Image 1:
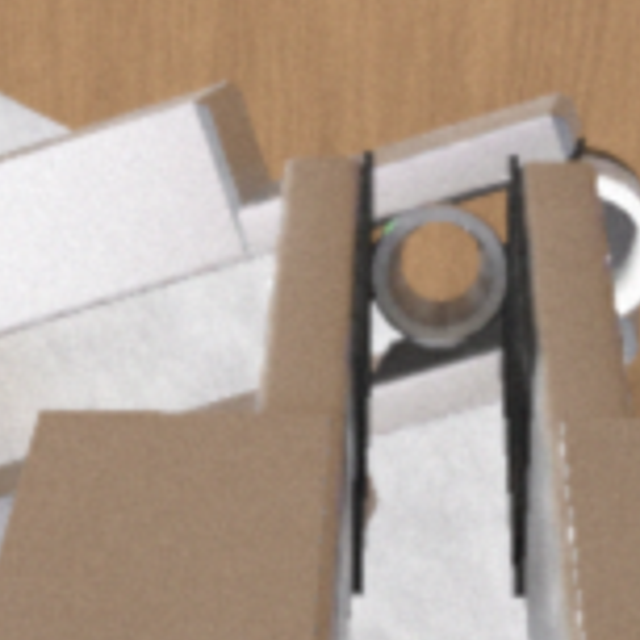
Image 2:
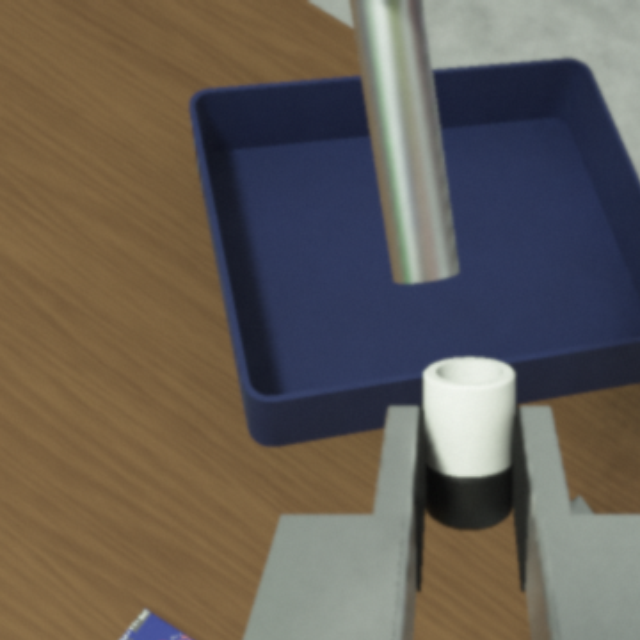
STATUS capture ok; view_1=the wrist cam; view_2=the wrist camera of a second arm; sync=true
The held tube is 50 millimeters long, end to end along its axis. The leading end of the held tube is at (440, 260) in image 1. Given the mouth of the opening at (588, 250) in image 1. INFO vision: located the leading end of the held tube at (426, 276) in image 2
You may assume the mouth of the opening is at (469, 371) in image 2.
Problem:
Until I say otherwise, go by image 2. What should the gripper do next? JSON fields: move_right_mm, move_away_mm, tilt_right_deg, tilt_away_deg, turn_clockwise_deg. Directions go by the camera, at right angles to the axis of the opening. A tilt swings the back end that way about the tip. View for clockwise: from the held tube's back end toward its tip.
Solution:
{"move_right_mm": 5.9, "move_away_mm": 11.7, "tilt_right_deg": 8, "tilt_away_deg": -4, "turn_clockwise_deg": 0}

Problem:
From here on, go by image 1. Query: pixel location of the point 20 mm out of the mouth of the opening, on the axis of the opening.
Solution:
(596, 289)

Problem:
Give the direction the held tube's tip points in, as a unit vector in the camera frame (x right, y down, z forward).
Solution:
[0.00, 0.02, 1.00]

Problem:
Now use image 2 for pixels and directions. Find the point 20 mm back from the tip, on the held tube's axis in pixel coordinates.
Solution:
(403, 119)

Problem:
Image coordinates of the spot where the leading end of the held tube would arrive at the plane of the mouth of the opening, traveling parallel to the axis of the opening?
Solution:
(428, 399)

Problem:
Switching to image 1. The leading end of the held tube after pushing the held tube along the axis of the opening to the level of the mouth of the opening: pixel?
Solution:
(446, 229)
